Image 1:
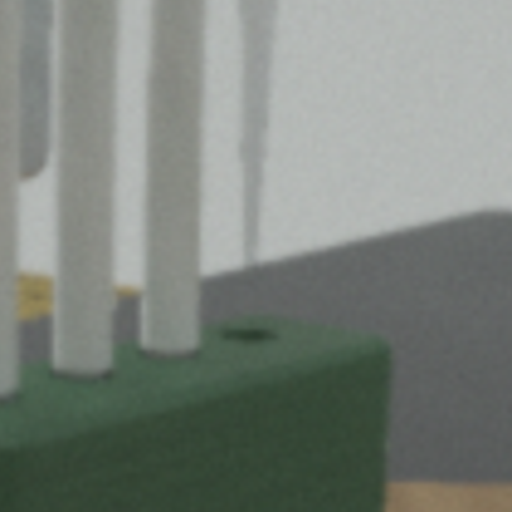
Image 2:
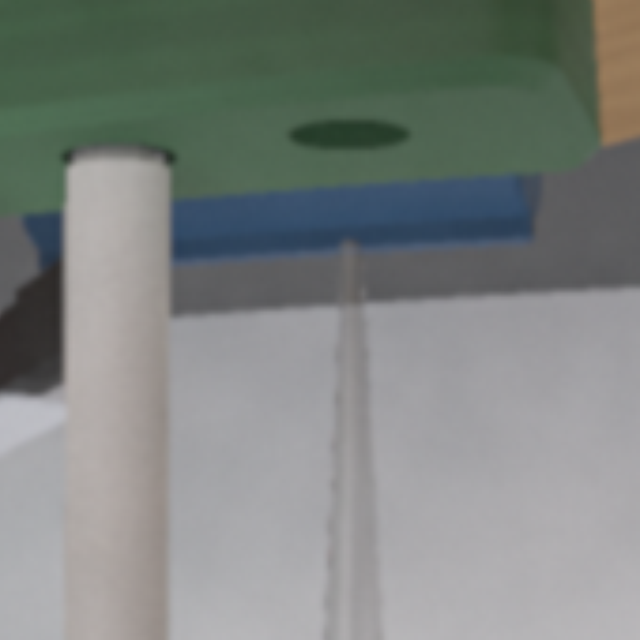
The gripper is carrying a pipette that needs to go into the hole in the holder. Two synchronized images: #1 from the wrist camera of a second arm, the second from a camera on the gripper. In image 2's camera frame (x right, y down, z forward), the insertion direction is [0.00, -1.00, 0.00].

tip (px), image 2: (351, 243)
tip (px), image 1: (249, 281)
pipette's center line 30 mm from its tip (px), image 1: (256, 73)
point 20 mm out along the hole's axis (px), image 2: (352, 411)
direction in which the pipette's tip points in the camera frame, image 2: [0.00, -1.00, 0.00]
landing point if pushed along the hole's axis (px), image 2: (349, 135)
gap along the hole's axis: 8.0 mm
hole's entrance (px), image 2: (349, 135)
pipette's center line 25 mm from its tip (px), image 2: (353, 596)
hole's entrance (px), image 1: (247, 335)
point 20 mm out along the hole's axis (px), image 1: (251, 198)
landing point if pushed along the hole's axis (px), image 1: (247, 335)
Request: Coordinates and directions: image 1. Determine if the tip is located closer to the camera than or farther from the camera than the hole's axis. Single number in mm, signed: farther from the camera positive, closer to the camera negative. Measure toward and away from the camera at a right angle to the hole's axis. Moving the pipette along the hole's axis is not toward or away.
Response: 0.0
